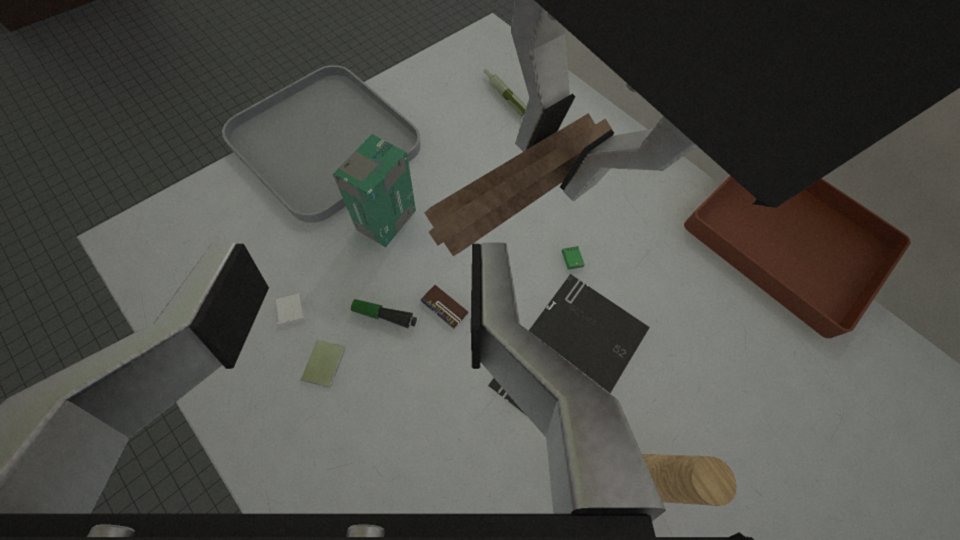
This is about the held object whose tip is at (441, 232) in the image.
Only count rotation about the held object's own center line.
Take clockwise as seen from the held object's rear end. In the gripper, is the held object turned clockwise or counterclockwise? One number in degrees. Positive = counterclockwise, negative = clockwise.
19
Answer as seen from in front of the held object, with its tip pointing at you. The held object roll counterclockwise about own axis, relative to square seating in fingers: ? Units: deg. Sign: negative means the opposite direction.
-19
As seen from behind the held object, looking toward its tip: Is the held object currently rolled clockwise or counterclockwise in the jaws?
counterclockwise
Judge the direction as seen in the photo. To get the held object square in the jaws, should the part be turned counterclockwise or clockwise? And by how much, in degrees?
counterclockwise, 19 degrees
